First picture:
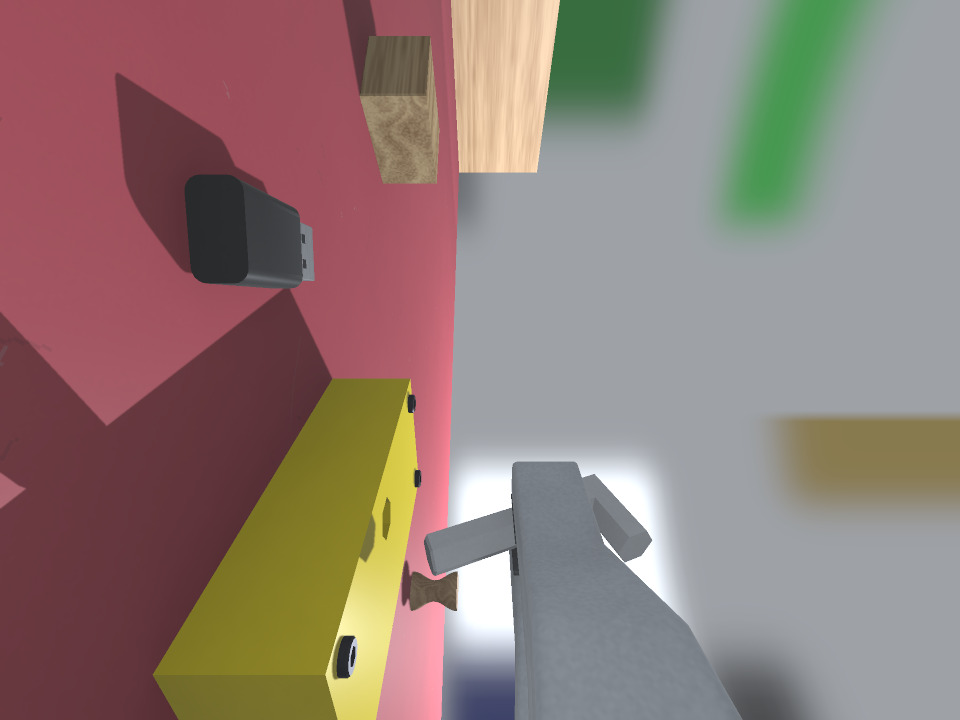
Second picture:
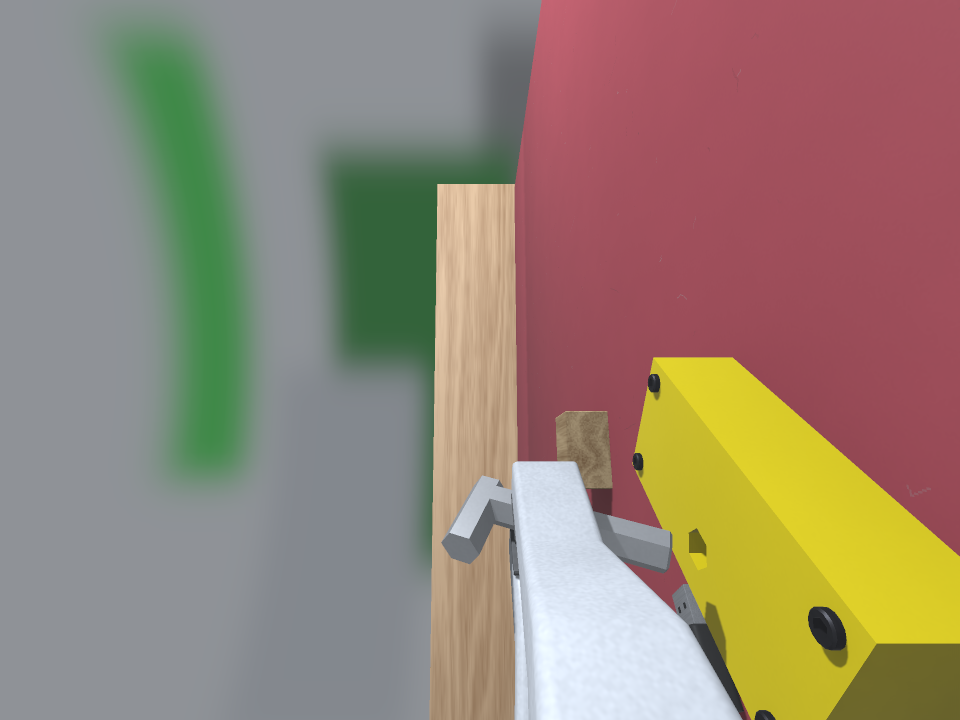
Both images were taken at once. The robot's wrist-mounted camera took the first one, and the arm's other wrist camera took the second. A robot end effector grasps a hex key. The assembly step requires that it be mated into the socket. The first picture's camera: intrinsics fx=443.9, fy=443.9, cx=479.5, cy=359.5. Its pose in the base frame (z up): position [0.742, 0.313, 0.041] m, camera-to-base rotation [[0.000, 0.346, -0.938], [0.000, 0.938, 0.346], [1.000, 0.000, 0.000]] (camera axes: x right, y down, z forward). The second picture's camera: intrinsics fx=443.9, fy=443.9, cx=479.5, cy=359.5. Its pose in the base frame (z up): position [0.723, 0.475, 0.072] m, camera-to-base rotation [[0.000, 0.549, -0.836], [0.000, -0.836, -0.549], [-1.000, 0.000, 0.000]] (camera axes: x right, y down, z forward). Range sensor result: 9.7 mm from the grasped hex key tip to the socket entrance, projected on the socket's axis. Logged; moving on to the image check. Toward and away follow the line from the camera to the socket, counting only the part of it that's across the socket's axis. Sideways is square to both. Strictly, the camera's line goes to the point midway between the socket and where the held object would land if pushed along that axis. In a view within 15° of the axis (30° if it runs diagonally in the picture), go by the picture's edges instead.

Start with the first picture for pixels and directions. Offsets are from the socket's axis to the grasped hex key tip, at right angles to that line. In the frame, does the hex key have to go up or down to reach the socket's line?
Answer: It has to go up in the frame.
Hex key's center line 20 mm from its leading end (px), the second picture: (577, 527)
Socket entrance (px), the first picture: (386, 518)
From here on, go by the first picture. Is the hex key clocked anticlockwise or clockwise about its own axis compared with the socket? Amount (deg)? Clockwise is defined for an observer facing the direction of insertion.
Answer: 0°
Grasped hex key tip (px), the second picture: (669, 553)
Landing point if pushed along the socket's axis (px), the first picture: (384, 555)
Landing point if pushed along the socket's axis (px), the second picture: (713, 553)
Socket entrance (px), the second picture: (697, 549)
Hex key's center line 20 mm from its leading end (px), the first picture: (511, 528)
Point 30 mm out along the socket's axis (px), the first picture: (520, 518)
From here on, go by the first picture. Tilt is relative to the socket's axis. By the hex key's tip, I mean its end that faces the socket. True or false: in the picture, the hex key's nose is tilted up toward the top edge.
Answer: False
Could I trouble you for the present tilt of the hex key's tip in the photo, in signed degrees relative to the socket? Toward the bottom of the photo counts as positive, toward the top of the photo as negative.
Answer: +17°
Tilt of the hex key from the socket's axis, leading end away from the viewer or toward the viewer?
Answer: Toward
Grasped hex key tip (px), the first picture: (428, 555)
